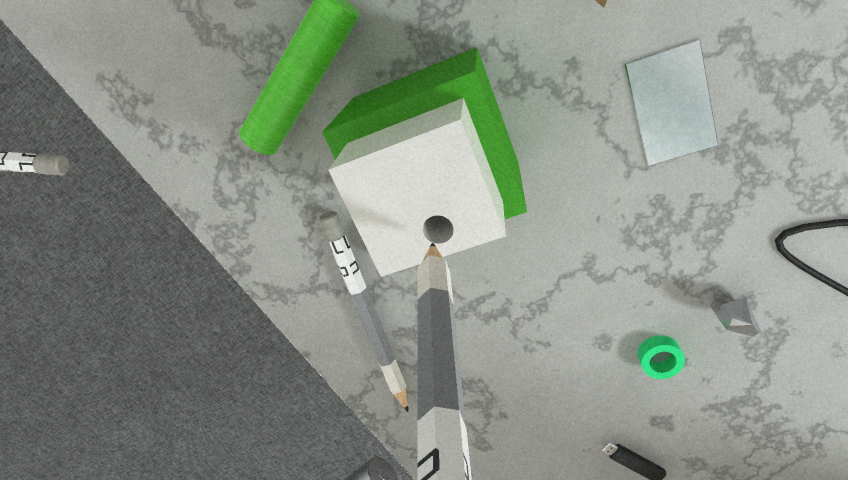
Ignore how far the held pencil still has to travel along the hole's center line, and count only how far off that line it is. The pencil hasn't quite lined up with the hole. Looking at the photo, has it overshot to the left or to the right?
It has overshot to the left.
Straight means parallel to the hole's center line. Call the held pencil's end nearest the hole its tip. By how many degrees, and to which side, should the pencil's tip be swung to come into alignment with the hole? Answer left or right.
5 degrees, right
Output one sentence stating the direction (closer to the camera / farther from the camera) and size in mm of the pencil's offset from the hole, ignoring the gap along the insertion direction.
The pencil is 2.8 mm farther from the camera.
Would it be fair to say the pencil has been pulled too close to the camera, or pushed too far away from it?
pushed
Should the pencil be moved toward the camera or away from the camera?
toward the camera
